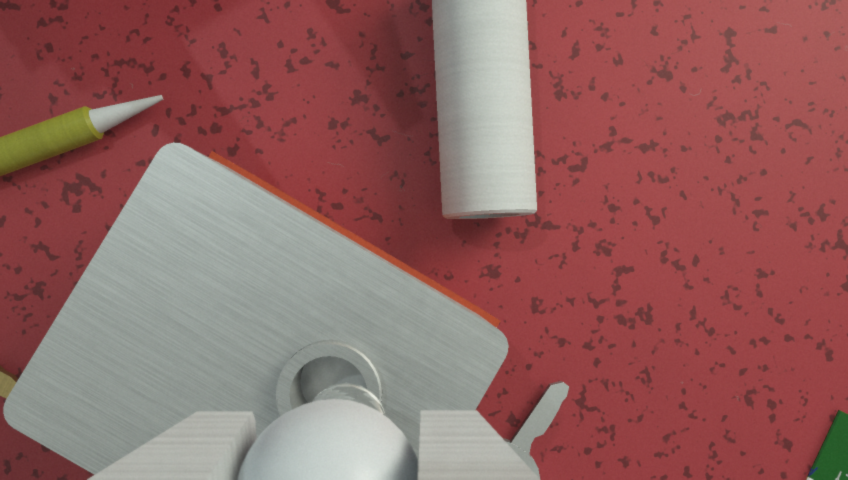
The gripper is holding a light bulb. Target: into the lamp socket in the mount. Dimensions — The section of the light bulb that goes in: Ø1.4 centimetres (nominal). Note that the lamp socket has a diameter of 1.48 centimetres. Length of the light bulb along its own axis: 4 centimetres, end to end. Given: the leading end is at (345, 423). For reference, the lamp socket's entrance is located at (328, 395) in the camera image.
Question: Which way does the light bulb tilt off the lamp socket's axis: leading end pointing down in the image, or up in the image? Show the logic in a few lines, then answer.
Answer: Leading end at (345, 423)
20 mm back along its center line: (336, 468)
If it were straight, that would be at (334, 461)
The difference has a component of 7.2 px down in the image
At about 7.48 px/mm, that's 7.2 / 7.48 = 1.0 mm
Its rear end leans asin(1.0 / 20) = 3° that way, so its leading end points up in the image
Answer: up
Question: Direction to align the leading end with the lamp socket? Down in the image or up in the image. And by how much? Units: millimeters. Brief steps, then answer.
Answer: Leading end at (345, 423), lamp socket at (328, 395)
Gap along the axis ≈ 16.7 mm
Pushed straight in, it lands at (352, 401)
Its miss has a component of 6.5 px down in the image
Scale that way ≈ 5.29 px/mm
Offset = 6.5 / 5.29 = 1.2 mm
Answer: 1.2 mm up
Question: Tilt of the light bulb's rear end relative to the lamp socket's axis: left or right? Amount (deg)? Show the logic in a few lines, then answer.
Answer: Leading end at (345, 423)
20 mm back along its center line: (336, 468)
If it were straight, that would be at (334, 461)
The difference has a component of 2.4 px right
At about 7.46 px/mm, that's 2.4 / 7.46 = 0.3 mm
Its rear end leans asin(0.3 / 20) = 1° that way, so its leading end points left
Answer: 1° right
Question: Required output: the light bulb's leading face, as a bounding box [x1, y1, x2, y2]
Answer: [305, 383, 386, 463]
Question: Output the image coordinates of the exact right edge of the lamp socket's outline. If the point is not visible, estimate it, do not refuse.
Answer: (367, 394)
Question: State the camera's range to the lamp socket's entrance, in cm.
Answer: 13.0 cm
